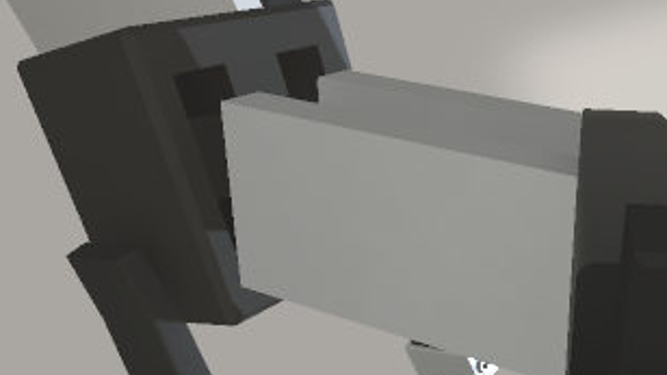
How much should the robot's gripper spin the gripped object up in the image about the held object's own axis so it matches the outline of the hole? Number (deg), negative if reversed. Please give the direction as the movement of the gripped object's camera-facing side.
-1
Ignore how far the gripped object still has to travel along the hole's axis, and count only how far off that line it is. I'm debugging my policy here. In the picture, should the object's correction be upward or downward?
Upward
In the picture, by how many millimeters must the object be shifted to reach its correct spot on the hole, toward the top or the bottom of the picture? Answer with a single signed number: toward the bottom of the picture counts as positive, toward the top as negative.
-5.6 mm
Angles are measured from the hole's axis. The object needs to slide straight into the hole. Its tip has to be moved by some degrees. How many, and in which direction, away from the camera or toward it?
10 degrees, away from the camera.
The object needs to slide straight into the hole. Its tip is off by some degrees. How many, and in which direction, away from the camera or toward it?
10 degrees, toward the camera.
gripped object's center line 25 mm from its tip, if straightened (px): [377, 163]
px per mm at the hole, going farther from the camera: 3.5
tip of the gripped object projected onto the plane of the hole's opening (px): [245, 177]
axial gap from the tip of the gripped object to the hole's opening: 15.2 mm
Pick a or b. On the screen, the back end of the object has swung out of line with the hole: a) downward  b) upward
a
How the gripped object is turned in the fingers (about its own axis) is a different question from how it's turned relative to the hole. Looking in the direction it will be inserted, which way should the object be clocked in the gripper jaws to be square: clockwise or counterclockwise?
Counterclockwise
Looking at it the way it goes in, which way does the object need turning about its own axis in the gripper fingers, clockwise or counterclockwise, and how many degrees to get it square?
5° counterclockwise
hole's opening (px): [279, 147]
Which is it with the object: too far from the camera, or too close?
Too close to the camera, 10.5 mm.
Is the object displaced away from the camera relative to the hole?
No
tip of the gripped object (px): [291, 172]
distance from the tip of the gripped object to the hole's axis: 11.9 mm
